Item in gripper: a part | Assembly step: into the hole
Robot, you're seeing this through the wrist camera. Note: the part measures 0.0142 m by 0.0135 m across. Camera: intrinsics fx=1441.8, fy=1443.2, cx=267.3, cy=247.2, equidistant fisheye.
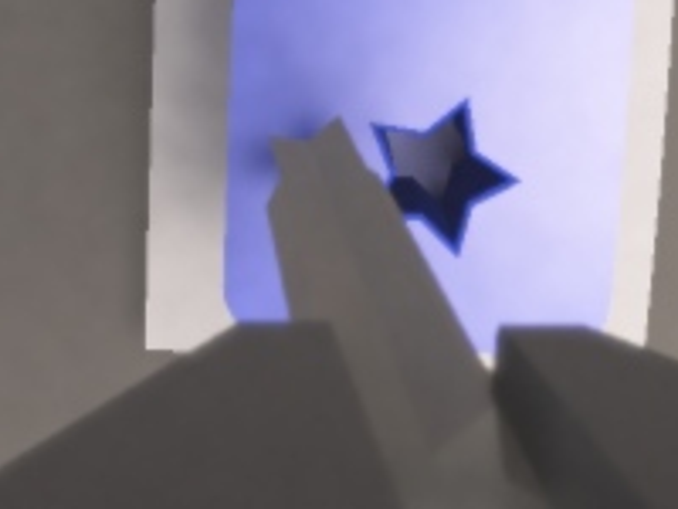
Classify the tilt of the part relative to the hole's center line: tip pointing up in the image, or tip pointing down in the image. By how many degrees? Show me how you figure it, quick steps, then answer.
Tip at (317, 172)
50 mm back along its center line: (368, 306)
If it were straight, that would be at (301, 256)
The difference has a component of 50.0 px down in the image
At about 11.38 px/mm, that's 50.0 / 11.38 = 4.4 mm
Its back end leans asin(4.4 / 50) = 5° that way, so its tip points up in the image
Answer: up, 5 deg

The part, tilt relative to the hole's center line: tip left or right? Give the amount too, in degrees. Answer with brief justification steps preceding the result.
Tip at (317, 172)
50 mm back along its center line: (368, 306)
If it were straight, that would be at (301, 256)
The difference has a component of 67.1 px right
At about 11.65 px/mm, that's 67.1 / 11.65 = 5.8 mm
Its back end leans asin(5.8 / 50) = 7° that way, so its tip points left
Answer: left, 7 deg

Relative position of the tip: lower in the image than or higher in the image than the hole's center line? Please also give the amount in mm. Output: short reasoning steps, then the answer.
Tip at (317, 172), hole at (436, 176)
Gap along the axis ≈ 7.7 mm
Pushed straight in, it lands at (319, 163)
Its miss has a component of 11.8 px up in the image
Scale that way ≈ 7.94 px/mm
Offset = 11.8 / 7.94 = 1.5 mm
Answer: higher, 1.5 mm
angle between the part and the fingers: 0 deg
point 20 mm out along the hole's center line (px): (446, 203)
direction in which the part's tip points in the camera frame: [-0.05, -0.28, 0.96]
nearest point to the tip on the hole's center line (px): (440, 186)
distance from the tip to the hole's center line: 14.8 mm
